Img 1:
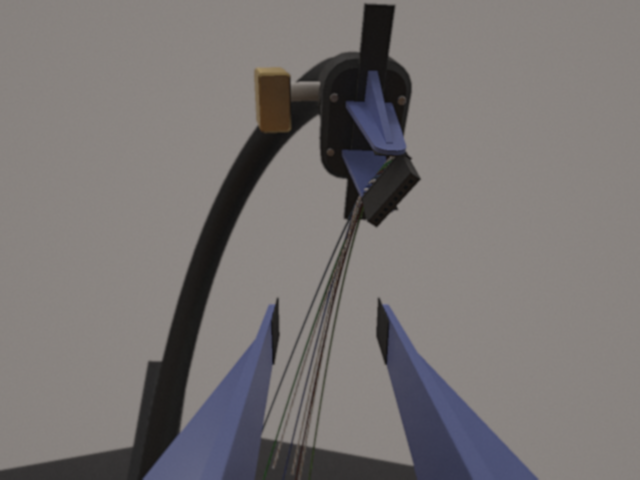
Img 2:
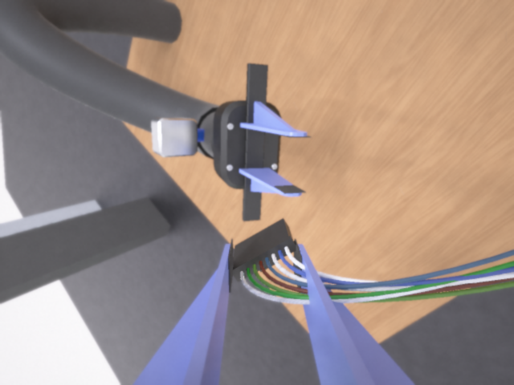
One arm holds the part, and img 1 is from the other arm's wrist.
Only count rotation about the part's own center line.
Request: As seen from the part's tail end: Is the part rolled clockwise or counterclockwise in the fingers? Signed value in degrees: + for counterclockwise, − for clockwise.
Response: 32
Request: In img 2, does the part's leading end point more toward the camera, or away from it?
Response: Away
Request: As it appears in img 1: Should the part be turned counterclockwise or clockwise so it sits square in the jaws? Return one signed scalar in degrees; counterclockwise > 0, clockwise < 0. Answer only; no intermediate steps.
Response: 32
